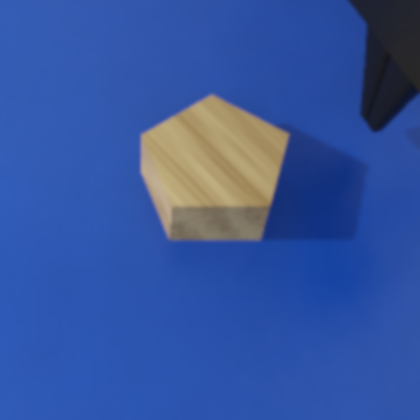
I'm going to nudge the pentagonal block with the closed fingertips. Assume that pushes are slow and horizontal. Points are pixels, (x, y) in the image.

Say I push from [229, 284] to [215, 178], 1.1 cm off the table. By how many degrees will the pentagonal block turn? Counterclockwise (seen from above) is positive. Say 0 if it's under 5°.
0
